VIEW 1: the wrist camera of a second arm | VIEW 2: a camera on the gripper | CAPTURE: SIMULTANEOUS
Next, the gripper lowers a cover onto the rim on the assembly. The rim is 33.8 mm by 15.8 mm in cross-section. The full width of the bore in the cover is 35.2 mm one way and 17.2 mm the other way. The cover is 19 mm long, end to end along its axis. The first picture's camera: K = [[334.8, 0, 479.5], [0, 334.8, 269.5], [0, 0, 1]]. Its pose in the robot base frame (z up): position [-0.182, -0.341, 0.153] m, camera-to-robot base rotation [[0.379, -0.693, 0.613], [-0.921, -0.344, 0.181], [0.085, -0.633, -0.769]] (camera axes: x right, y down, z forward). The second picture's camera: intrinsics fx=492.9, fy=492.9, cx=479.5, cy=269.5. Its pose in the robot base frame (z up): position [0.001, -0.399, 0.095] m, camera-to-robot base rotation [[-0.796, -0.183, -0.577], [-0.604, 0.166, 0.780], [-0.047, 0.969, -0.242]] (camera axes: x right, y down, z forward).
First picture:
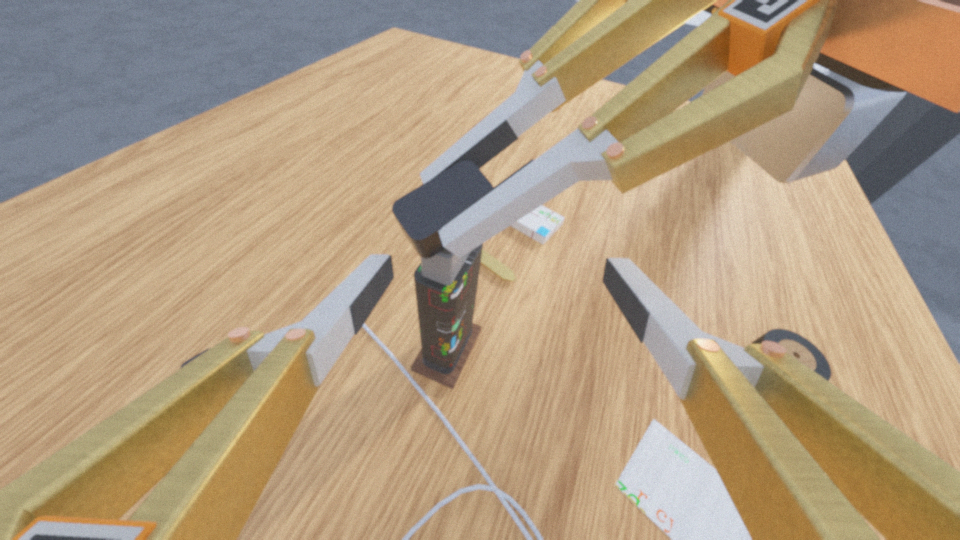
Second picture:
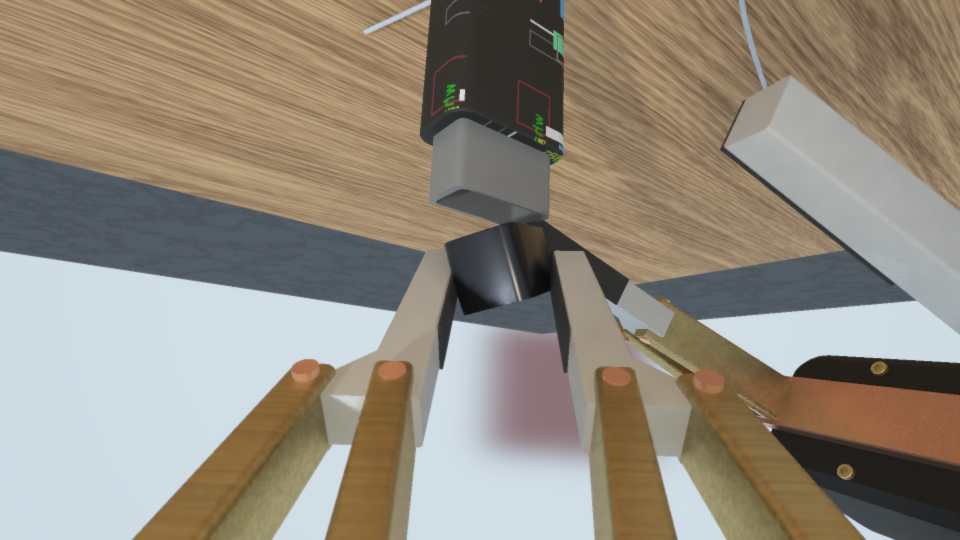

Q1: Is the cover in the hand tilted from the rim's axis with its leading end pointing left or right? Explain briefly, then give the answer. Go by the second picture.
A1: Leading end at (496, 235)
10 mm back along its center line: (506, 268)
If it were straight, that would be at (495, 269)
The difference has a component of 10.8 px right
At about 3.55 px/mm, that's 10.8 / 3.55 = 3.0 mm
Its rear end leans asin(3.0 / 10) = 17° that way, so its leading end points left
=> left
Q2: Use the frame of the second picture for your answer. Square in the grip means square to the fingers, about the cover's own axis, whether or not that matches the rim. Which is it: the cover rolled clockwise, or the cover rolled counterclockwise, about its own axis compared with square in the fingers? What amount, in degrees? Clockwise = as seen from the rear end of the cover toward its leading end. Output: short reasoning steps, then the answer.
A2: Across its leading end, its midline runs from (464, 245) to (530, 224)
Square in the fingers, that would run from (462, 244) to (531, 225)
So it's rolled about 17° counterclockwise
=> counterclockwise, 17°
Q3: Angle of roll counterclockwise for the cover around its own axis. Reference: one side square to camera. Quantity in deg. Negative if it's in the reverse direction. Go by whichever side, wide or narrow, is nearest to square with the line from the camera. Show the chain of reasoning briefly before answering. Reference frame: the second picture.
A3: Across its leading end, its midline runs from (464, 245) to (530, 224)
Square to the camera, that would run from (462, 244) to (531, 225)
So it's rolled about 16° counterclockwise
=> +16
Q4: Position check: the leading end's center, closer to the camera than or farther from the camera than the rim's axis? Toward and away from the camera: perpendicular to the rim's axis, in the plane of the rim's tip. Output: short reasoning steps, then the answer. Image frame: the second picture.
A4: The second picture: leading end at (496, 235), rim at (490, 209)
The first picture: leading end at (448, 221), rim at (450, 229)
Let g be the gap along the axis, d the offset away from the second picture's camera, and s the offset to the right in the second picture
s ≈ 2.1 mm
In the second picture it looks 7.1 mm out along the axis: 0.93 g + 0.36 d = 7.1
In the first picture it looks -1.1 mm across the axis (right is positive): -0.97 d + 0.23 s = -1.1
Solving: g = 7.0 mm, d = 1.6 mm
=> farther
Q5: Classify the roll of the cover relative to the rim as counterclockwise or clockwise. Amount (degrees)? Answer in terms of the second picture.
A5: clockwise, 32°
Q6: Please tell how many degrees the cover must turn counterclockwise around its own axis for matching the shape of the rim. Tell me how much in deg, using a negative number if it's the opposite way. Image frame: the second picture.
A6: +32
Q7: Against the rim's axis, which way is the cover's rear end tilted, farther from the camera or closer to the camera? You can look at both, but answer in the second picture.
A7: farther
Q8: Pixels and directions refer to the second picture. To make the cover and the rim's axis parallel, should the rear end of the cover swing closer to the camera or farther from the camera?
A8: closer
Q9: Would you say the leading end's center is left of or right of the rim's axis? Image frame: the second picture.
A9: right
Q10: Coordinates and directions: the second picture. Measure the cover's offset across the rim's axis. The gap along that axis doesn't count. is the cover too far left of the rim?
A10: no
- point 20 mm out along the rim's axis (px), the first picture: (451, 194)
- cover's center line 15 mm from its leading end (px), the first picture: (444, 204)
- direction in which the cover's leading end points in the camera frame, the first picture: [0.02, 0.33, 0.94]
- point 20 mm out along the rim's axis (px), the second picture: (487, 277)
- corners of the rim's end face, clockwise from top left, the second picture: (425, 201), (457, 184), (552, 217), (516, 229)
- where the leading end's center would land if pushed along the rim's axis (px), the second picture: (497, 211)
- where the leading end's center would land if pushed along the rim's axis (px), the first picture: (448, 233)
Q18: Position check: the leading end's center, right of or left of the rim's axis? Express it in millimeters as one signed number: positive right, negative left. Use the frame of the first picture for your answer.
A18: -1.1
